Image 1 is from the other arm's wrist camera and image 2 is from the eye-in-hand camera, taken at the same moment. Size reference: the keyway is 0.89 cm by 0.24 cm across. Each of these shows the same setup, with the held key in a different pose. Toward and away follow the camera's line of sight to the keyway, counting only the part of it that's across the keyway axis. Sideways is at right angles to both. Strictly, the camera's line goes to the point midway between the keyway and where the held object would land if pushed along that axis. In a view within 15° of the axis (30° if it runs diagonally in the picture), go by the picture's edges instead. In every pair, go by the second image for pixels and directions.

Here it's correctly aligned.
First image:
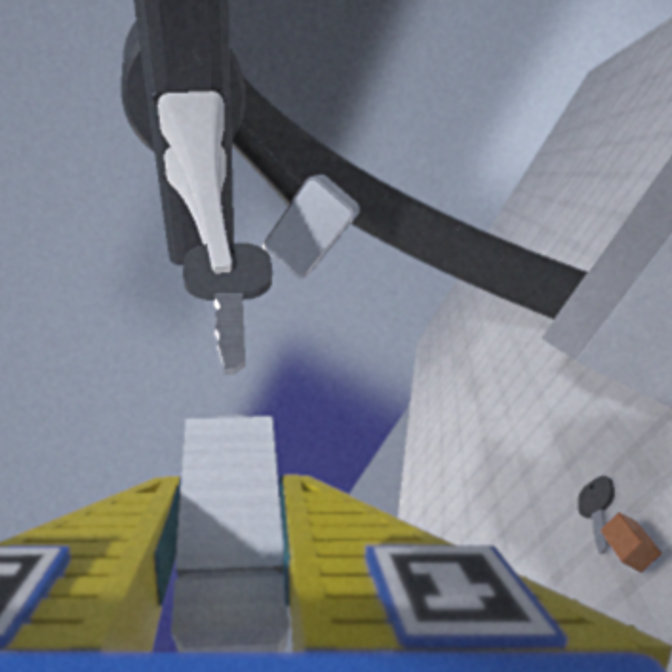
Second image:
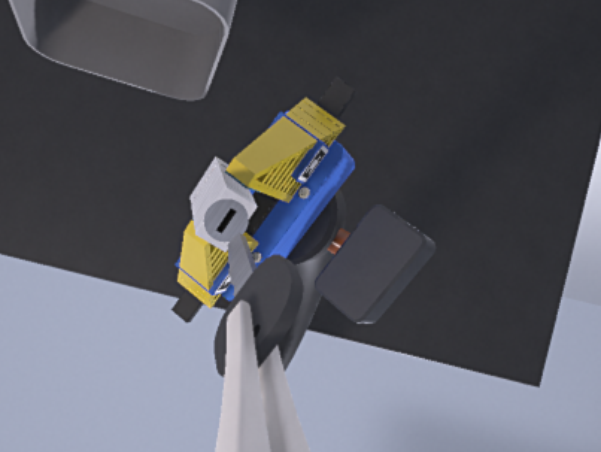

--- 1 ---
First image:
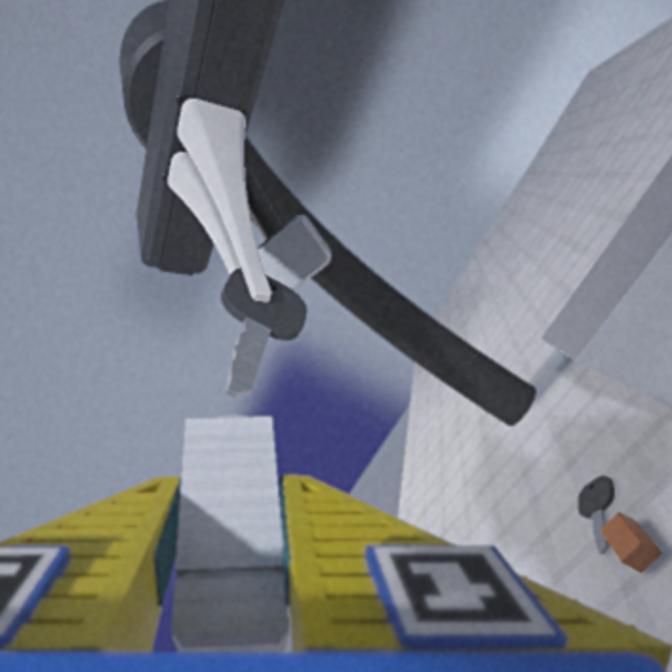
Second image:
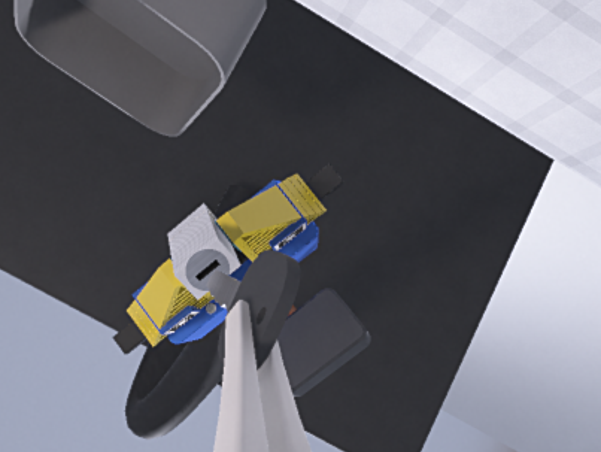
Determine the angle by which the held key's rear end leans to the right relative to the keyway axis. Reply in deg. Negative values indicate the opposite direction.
10
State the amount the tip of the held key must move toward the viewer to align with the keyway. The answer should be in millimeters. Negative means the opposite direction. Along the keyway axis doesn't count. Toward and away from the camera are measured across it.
-2
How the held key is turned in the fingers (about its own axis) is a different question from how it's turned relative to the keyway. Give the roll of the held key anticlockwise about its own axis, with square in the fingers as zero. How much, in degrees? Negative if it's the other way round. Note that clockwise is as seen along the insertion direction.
6
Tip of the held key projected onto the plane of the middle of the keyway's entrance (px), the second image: (205, 265)

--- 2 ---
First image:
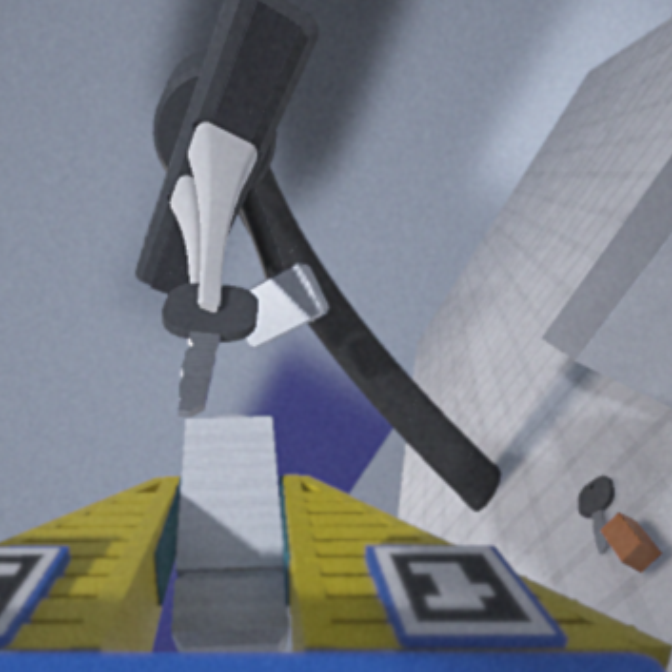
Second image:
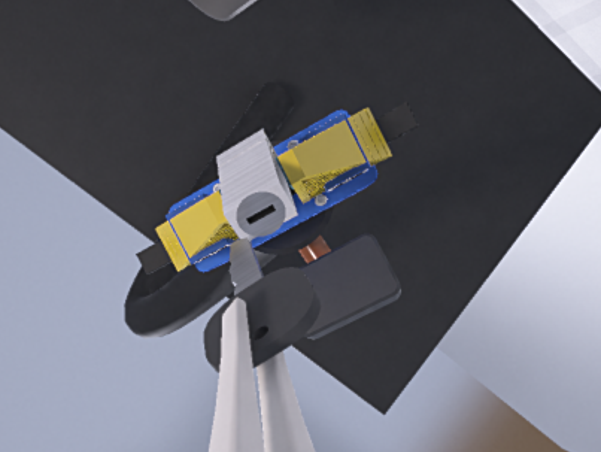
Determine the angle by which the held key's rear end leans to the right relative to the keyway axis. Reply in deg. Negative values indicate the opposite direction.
4
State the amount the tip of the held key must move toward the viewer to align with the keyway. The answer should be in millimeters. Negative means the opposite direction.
6
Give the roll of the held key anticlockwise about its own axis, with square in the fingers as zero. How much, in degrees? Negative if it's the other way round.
-22
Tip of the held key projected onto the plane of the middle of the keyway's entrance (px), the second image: (234, 237)

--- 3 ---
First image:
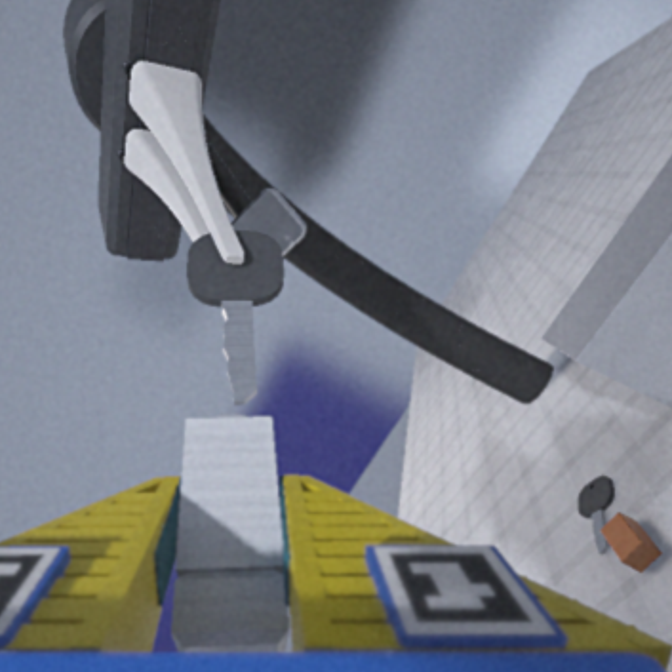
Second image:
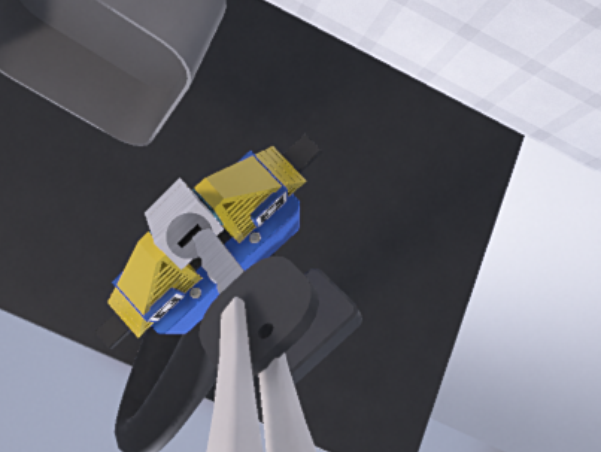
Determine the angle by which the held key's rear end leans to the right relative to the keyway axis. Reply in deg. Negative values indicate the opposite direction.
3
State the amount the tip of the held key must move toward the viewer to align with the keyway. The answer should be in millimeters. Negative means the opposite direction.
-2
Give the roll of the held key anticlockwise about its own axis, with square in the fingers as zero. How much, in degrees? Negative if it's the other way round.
-15
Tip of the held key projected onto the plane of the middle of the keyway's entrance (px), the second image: (192, 228)

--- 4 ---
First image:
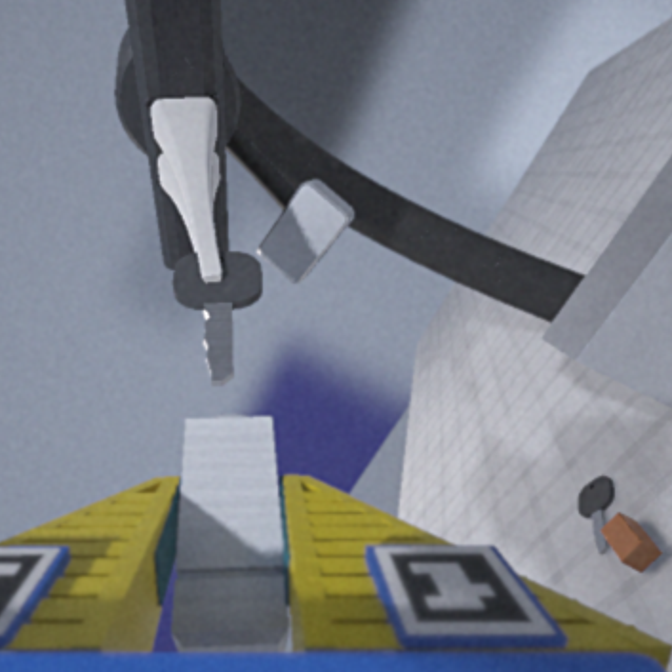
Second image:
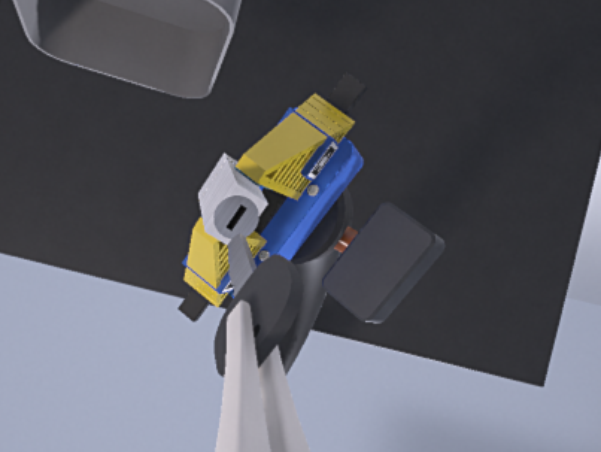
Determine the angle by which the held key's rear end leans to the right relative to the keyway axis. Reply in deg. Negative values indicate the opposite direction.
0
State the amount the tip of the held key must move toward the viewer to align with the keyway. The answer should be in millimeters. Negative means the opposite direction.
1
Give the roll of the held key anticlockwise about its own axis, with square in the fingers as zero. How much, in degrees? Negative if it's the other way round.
0
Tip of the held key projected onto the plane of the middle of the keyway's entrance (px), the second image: (227, 223)

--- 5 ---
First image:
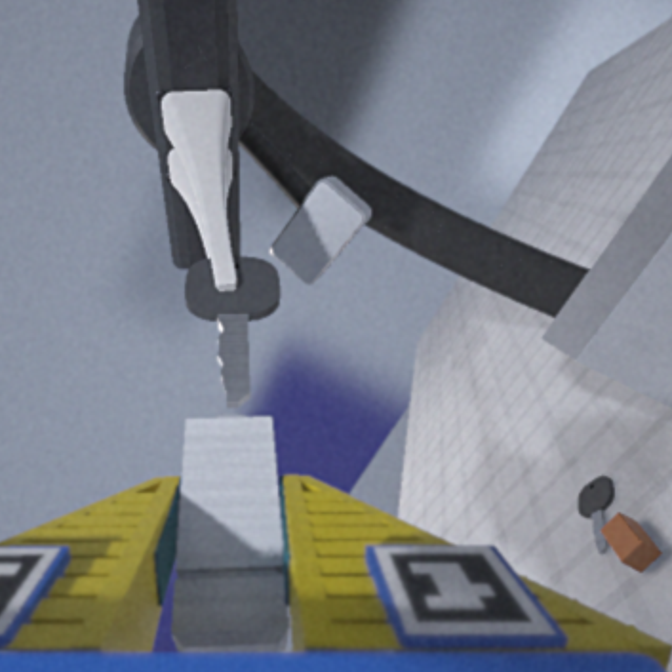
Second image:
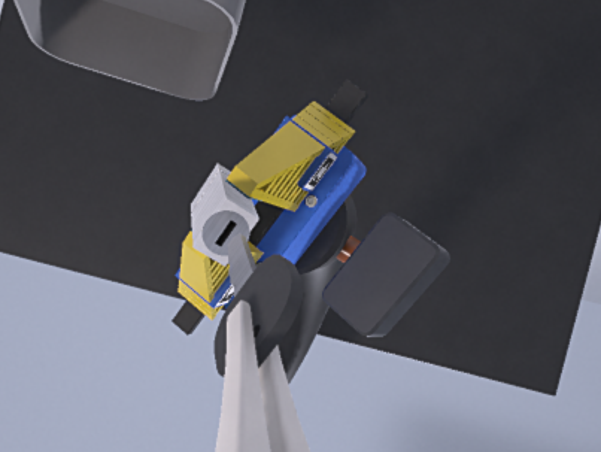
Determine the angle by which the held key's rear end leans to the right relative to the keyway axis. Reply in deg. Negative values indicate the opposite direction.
1
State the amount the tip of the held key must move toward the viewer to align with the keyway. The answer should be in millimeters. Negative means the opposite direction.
0
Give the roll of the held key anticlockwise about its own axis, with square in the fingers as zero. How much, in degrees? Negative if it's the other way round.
0
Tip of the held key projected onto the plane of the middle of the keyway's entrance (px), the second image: (230, 233)
